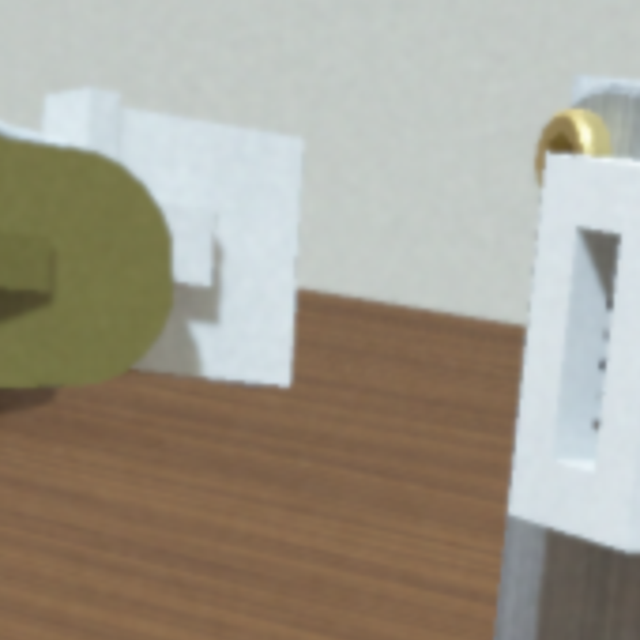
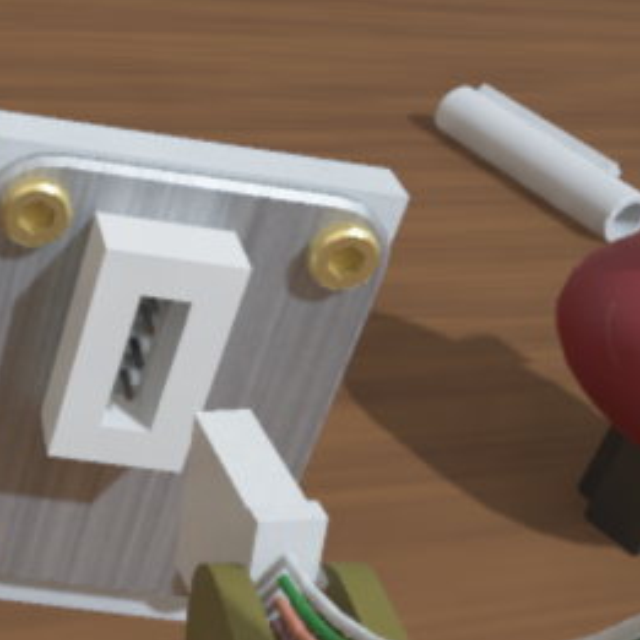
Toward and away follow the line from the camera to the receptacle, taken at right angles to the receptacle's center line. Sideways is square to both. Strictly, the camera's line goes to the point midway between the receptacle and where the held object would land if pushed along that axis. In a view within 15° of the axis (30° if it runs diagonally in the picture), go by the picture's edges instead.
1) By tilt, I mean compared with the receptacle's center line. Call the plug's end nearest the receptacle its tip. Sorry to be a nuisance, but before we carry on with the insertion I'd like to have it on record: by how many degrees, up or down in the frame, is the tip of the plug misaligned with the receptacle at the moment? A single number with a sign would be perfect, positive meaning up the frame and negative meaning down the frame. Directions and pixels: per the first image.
-3.4°
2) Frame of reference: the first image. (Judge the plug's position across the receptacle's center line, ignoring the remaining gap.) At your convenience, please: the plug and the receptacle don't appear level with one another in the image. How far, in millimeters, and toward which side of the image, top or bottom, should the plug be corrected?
Toward the bottom, 4.2 mm
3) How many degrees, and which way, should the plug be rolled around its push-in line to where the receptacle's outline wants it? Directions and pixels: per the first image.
9.1° clockwise.
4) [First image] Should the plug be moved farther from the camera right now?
Yes
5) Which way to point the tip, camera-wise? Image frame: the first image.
Toward the camera.
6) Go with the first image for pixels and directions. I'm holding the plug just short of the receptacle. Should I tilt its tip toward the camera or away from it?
Toward the camera.
